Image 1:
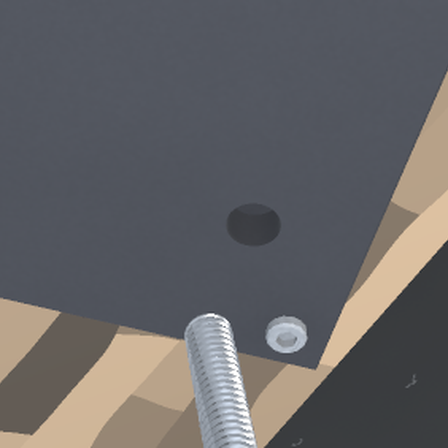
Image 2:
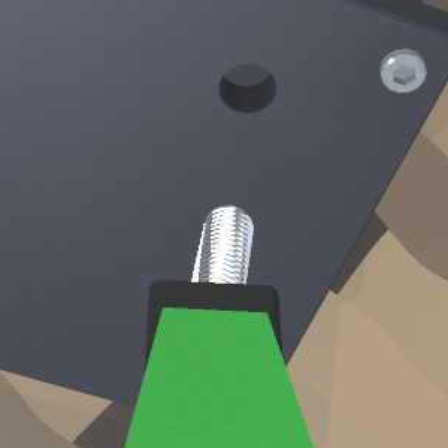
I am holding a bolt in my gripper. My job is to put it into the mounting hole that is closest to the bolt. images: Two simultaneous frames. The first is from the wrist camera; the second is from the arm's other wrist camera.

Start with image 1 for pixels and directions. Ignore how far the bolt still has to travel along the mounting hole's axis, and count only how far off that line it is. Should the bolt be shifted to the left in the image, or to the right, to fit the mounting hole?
It should be shifted to the right.
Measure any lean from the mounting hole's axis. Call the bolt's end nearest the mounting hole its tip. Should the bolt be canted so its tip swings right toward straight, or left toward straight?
Right
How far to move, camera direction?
1.7 mm away from the camera.
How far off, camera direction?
1.7 mm too close to the camera.
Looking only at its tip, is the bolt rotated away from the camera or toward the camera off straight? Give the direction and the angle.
Away from the camera, 7.0°
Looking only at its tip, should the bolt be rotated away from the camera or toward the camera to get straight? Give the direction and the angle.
Toward the camera, 7.0°
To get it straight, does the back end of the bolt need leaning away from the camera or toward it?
Away from the camera
